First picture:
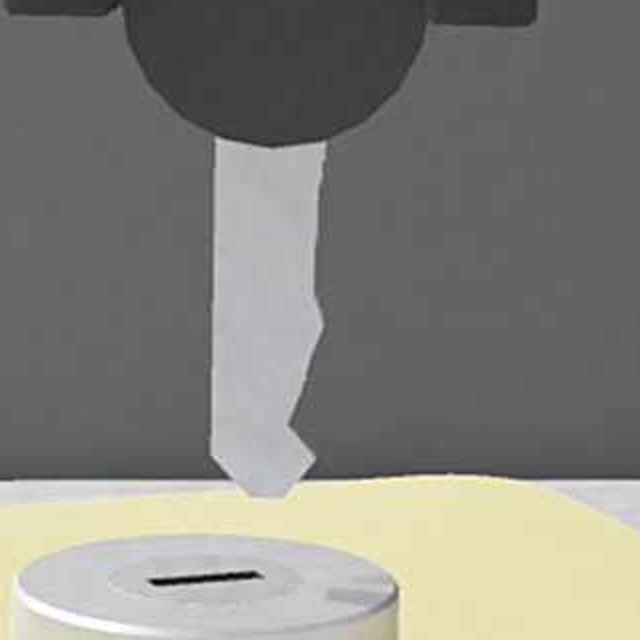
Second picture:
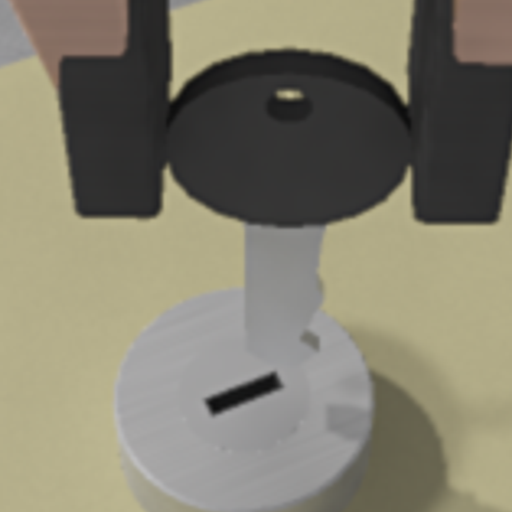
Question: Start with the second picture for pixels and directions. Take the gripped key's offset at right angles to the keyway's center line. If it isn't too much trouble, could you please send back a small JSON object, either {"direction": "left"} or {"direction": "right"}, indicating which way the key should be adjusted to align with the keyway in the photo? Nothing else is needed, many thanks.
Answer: {"direction": "left"}
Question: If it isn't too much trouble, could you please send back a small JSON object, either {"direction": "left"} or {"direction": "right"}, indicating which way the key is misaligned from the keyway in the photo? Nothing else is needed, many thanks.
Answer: {"direction": "right"}
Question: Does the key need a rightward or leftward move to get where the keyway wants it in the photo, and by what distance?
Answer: Leftward, 4.2 mm
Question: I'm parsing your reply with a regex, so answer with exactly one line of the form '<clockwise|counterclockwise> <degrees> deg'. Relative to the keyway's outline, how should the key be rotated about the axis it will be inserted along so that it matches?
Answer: counterclockwise 26 deg
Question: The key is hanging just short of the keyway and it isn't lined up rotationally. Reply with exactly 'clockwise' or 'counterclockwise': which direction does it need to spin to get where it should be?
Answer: counterclockwise
